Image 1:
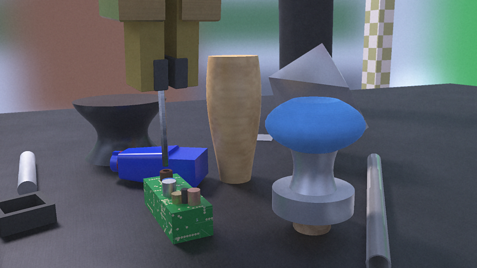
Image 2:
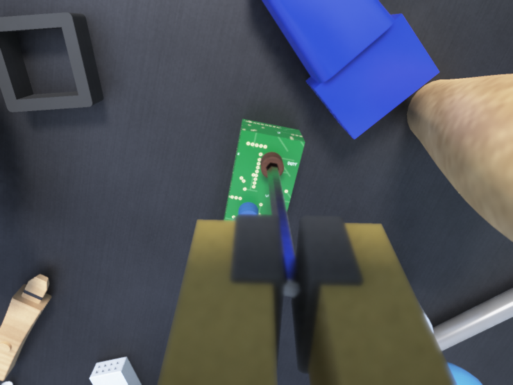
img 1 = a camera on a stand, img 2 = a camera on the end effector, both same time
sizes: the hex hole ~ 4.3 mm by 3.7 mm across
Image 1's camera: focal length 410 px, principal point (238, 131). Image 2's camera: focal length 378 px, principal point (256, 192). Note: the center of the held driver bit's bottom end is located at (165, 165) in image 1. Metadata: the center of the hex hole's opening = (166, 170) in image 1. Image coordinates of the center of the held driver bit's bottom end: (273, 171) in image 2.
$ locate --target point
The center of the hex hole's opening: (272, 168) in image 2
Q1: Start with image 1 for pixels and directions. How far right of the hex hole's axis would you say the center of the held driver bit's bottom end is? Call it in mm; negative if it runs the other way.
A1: 0
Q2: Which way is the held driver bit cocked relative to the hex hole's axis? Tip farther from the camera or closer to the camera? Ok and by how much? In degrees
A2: 0°
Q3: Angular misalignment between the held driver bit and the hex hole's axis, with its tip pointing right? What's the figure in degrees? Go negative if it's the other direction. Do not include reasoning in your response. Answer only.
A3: 0
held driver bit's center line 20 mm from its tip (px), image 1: (163, 131)
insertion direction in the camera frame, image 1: [0.01, 0.98, 0.22]
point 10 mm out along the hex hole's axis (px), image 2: (274, 180)
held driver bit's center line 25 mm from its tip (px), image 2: (278, 207)
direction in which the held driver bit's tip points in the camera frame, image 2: [-0.01, -0.40, 0.92]
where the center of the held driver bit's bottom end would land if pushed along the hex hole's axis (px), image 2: (272, 168)
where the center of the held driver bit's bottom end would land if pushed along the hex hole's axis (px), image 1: (166, 170)
